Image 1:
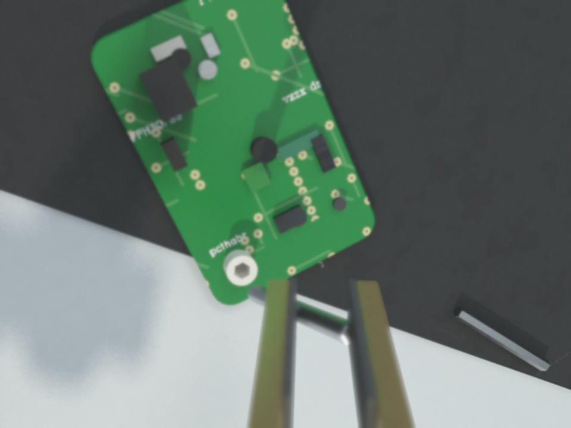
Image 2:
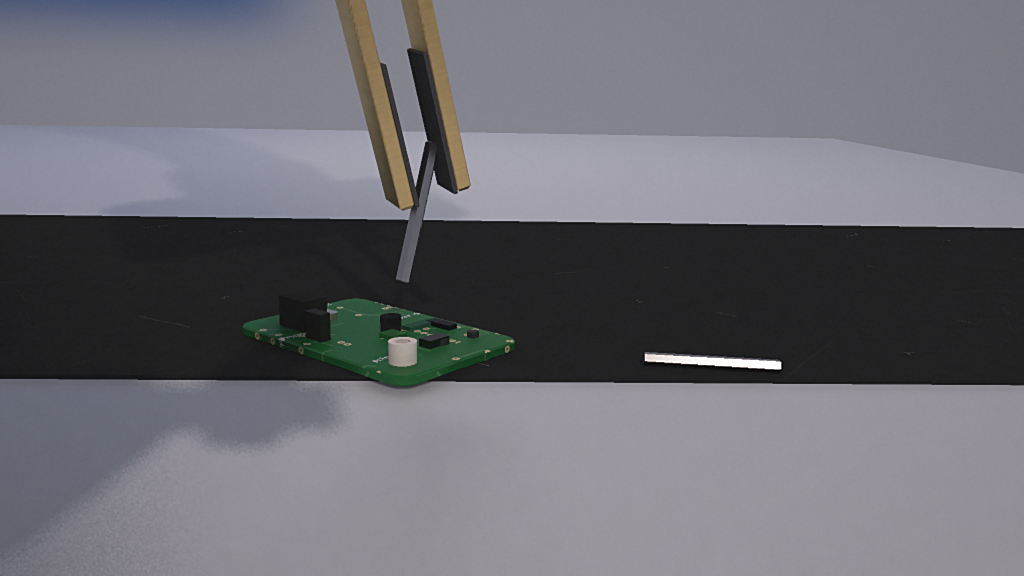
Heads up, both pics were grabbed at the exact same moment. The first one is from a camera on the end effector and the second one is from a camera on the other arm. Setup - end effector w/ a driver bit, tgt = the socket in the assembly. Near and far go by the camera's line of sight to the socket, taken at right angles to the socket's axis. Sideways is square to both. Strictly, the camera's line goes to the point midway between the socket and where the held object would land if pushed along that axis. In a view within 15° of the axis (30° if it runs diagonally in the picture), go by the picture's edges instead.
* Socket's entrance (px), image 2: (402, 341)
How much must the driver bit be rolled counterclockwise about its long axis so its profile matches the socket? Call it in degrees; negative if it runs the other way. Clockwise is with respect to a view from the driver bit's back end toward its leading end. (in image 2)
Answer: 24.0
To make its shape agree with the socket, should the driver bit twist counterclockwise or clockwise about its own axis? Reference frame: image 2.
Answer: Counterclockwise
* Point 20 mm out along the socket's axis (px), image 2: (401, 259)
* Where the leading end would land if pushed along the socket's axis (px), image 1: (242, 271)
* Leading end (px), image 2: (402, 281)
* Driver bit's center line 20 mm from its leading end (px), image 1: (306, 314)
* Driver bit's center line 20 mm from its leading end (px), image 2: (420, 198)
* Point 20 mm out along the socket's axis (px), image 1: (259, 301)
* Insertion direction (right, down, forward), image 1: [-0.23, -0.19, 0.95]
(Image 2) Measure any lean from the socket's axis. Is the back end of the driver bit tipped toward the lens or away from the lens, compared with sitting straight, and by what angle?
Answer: Away from the lens, 11.3°
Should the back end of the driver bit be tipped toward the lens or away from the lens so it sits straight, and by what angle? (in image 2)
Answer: Toward the lens, 11.3°
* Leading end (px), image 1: (254, 292)
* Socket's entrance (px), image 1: (242, 270)
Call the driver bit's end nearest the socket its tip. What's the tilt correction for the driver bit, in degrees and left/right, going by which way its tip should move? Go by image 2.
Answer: 12.6° right
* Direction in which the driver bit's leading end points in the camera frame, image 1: [-0.48, -0.07, 0.88]
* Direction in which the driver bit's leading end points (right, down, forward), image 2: [-0.21, 0.98, 0.01]
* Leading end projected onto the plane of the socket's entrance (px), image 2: (403, 341)
